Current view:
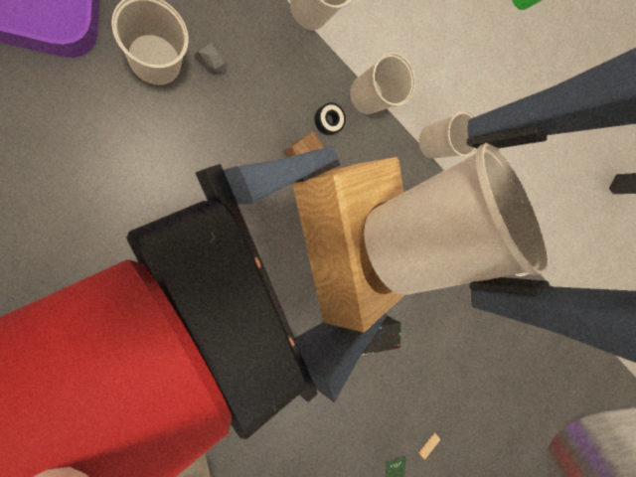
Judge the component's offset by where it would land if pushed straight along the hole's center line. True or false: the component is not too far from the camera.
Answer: True
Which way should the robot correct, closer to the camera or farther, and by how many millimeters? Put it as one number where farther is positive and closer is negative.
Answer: +6.3 mm
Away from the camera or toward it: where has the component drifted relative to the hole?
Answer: Toward it
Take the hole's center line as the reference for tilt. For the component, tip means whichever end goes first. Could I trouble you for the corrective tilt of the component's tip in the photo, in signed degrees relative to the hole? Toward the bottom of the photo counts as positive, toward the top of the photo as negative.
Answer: -19°
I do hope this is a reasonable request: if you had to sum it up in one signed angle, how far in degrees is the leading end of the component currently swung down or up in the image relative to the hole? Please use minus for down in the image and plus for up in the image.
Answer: -19°
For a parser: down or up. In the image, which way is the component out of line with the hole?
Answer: down
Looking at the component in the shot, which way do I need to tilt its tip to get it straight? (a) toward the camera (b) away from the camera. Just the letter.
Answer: a
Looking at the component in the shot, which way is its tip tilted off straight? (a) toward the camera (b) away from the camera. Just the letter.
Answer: b
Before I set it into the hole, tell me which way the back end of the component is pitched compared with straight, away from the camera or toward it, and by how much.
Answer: Toward the camera by 3°
